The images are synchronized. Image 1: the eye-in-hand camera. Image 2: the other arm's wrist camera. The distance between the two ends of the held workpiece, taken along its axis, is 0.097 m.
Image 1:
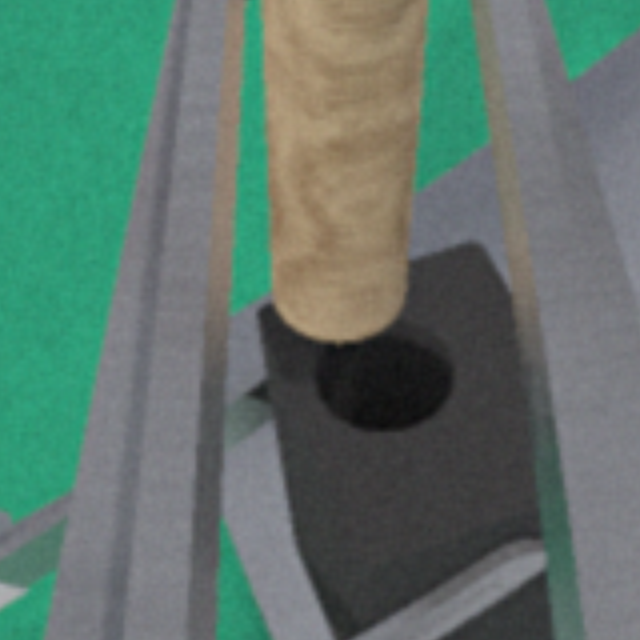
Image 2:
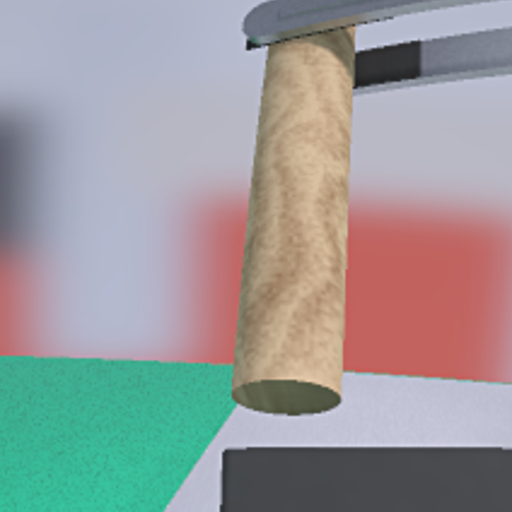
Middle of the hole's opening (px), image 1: [384, 374]
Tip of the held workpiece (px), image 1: [338, 288]
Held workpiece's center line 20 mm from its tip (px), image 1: [341, 190]
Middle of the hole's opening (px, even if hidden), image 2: [345, 464]
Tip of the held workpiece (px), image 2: [286, 398]
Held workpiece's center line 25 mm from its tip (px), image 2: [295, 255]
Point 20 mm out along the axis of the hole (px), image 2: [346, 341]
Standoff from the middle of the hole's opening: 10 mm
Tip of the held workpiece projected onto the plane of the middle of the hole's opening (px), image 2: [284, 461]
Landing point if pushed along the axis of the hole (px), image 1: [341, 329]
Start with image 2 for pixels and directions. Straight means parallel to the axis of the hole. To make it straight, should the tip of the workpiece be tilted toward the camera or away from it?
The tip should be tilted 3° away from the camera.
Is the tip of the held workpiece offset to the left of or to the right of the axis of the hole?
Left
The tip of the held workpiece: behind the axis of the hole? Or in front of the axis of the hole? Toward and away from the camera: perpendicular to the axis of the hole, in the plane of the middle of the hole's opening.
In front
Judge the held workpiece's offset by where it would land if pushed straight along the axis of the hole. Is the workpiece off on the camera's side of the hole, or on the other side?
the camera's side
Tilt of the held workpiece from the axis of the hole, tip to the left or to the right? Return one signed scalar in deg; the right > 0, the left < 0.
-1
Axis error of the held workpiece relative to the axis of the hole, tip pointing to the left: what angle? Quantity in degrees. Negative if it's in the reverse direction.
+1
